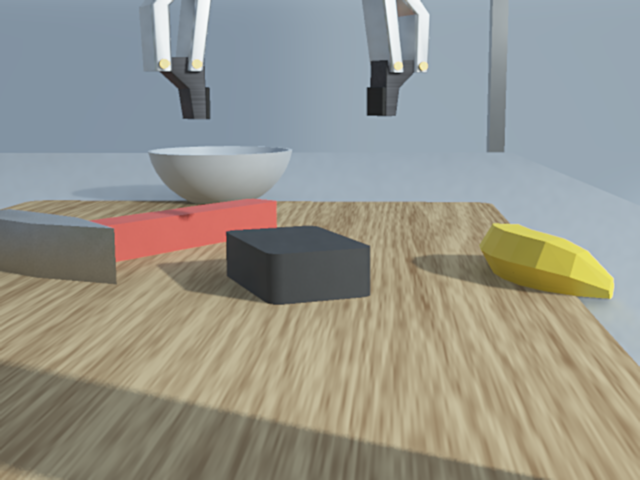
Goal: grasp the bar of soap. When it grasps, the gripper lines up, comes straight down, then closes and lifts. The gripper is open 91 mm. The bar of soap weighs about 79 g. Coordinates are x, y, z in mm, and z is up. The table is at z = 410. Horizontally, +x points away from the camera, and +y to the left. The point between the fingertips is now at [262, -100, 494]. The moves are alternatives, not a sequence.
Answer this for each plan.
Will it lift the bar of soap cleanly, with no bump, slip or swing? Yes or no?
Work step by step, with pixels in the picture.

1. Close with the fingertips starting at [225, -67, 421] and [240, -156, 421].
Open fingertips: [221, 277] and [411, 270]
Their height above the table: 11 mm
Way in: clear.
The fingers overlap it by 12 mm from their tips.
Width at the pads: 53 mm
Once gripped, the pads press on it about 5° from head-on.
Weight: about 79 g
Center of mass: [294, 261], 32 mm horizontally from the middle of where it's gripped
The pads can hold that.
Answer: Yes

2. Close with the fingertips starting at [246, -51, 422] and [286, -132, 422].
Open fingertips: [192, 267] and [357, 252]
Their height above the table: 12 mm
Way in: clear.
The fingers overlap it by 12 mm from their tips.
Width at the pads: 52 mm
Once gripped, the pads press on it head-on.
Weight: about 79 g
Center of mass: [294, 261], 7 mm horizontally from the middle of where it's gripped
The pads can hold that.
Answer: Yes

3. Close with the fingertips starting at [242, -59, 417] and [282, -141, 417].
Open fingertips: [210, 278] and [374, 263]
Their height above the table: 7 mm
Way in: clear.
The fingers overlap it by 16 mm from their tips.
Width at the pads: 53 mm
Once gripped, the pads press on it about 5° from head-on.
Weight: about 79 g
Center of mass: [294, 261], 1 mm horizontally from the middle of where it's gripped
The pads can hold that.
Answer: Yes

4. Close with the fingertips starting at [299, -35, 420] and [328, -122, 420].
Open fingertips: [178, 253] and [336, 244]
Their height above the table: 10 mm
Way in: clear.
Between the pads: nothing. They close 6 mm to the side of it.
Answer: No

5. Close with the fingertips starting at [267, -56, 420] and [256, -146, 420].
Open fingertips: [209, 264] and [388, 267]
Their height above the table: 10 mm
Way in: clear.
The fingers overlap it by 14 mm from their tips.
Width at the pads: 66 mm
Once gripped, the pads press on it about 15° from head-on.
Weight: about 79 g
Center of mass: [294, 261], 1 mm horizontally from the middle of where it's gripped
The pads can hold that.
Answer: Yes

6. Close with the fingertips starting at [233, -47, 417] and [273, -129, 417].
Open fingertips: [182, 282] and [352, 265]
Their height above the table: 7 mm
Way in: clear.
The fingers overlap it by 16 mm from their tips.
Width at the pads: 52 mm
Once gripped, the pads press on it head-on.
Weight: about 79 g
Center of mass: [294, 261], 3 mm horizontally from the middle of where it's gripped
The pads can hold that.
Answer: Yes
